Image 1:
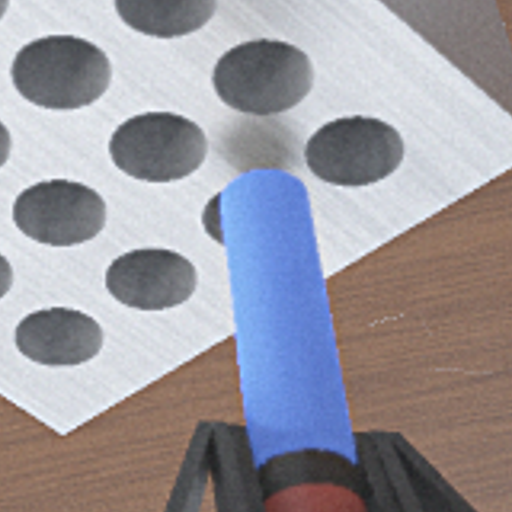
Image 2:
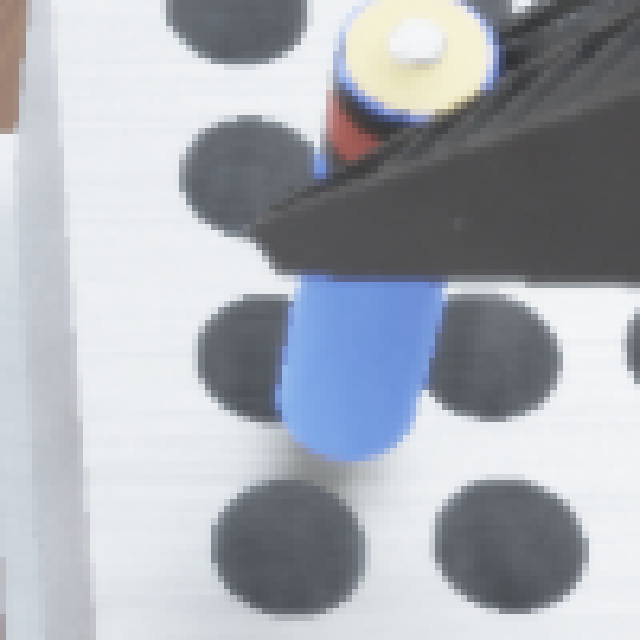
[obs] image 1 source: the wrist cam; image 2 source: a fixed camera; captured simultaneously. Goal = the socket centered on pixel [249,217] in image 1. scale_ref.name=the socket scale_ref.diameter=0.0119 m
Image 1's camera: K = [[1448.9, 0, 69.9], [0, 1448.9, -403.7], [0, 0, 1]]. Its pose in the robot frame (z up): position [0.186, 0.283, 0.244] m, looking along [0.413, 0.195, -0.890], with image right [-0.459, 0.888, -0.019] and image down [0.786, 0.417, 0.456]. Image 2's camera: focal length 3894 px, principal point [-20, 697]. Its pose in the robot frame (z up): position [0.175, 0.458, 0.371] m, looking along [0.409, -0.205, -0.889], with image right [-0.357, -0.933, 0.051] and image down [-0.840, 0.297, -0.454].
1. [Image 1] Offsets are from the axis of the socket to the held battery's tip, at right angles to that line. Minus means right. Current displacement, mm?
-2.0 mm

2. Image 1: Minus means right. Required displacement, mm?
2.0 mm

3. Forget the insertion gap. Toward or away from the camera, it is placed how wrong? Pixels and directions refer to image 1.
Too much toward the camera

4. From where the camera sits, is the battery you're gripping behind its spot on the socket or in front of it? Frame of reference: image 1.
In front

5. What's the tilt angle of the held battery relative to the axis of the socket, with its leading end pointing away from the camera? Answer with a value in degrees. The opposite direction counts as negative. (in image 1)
-1
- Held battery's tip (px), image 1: [264, 197]
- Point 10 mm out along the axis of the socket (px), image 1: [257, 289]
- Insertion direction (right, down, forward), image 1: [0.02, -0.46, 0.89]
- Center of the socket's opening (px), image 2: [271, 358]
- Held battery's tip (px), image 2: [348, 402]
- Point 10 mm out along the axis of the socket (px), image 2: [287, 287]
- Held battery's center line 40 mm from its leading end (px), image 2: [409, 87]
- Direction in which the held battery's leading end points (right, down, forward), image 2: [-0.02, 0.45, 0.89]
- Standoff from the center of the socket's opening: 3.5 mm
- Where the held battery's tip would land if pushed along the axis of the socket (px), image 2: [342, 426]
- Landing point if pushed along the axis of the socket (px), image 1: [261, 173]

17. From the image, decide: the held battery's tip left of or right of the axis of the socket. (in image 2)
Right

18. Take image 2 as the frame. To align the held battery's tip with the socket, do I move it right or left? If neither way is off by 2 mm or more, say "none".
Left

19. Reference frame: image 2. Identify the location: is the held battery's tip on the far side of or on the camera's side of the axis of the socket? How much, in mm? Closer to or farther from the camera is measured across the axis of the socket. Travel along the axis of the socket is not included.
Camera's side, 4.5 mm

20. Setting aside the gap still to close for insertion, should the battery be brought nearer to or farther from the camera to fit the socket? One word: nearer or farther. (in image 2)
farther
